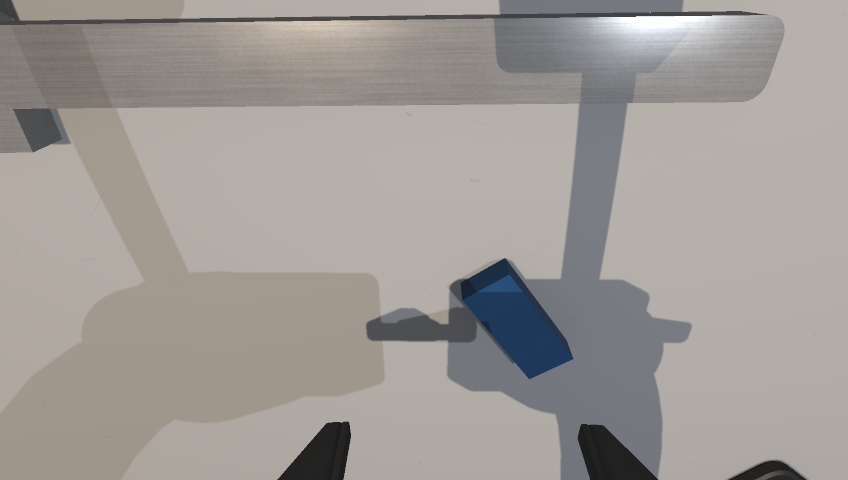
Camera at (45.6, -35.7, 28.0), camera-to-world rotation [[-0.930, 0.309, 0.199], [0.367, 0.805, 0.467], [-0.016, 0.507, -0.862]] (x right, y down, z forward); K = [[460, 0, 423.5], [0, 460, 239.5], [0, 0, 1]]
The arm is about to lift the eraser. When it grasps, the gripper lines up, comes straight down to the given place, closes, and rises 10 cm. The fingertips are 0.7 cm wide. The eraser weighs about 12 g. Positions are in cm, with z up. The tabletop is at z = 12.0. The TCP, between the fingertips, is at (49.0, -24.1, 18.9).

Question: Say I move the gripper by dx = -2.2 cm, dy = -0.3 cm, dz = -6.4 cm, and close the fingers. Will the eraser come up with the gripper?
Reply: No.

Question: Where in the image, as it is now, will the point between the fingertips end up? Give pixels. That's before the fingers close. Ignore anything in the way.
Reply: (502, 278)

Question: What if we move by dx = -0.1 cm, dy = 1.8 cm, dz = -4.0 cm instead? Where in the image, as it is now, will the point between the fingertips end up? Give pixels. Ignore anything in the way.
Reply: (475, 369)

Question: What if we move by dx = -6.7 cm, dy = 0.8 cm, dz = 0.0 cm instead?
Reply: (699, 391)
